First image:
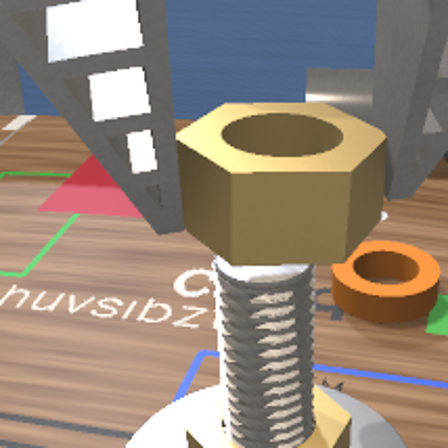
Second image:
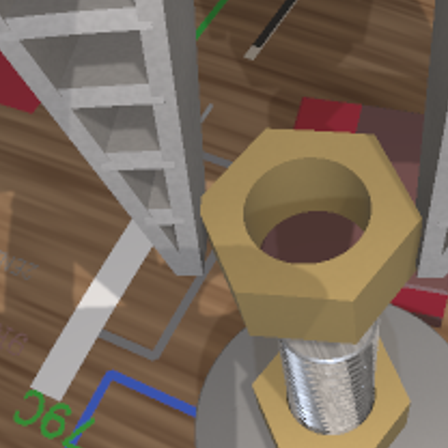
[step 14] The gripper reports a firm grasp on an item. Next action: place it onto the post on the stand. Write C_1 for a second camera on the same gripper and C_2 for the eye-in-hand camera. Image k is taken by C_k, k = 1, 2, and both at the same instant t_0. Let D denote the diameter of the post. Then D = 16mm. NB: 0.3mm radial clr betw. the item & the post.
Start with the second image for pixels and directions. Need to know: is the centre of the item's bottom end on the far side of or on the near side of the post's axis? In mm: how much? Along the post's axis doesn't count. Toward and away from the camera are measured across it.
5 mm to the far side
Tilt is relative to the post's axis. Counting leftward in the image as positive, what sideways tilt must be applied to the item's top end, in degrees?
-2°
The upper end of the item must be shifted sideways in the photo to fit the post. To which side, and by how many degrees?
Right, 2°
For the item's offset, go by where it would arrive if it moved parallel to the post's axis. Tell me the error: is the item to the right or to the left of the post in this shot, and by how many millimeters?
To the left, 1 millimeter
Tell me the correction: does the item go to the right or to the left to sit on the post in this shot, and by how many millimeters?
To the right, 1 millimeter
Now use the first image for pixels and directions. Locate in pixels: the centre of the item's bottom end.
(279, 221)
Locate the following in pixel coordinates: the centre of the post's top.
(264, 257)
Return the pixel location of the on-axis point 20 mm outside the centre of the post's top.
(261, 136)
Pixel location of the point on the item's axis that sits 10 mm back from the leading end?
(281, 157)
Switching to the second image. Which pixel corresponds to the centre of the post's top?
(326, 315)
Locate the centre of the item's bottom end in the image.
(314, 259)
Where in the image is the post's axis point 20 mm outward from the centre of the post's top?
(323, 248)
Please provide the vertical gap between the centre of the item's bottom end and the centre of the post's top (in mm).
9
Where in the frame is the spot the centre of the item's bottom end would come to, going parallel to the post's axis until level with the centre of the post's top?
(316, 286)
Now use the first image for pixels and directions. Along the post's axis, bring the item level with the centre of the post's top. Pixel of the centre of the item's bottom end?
(280, 272)
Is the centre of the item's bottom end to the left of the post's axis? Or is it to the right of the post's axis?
Right
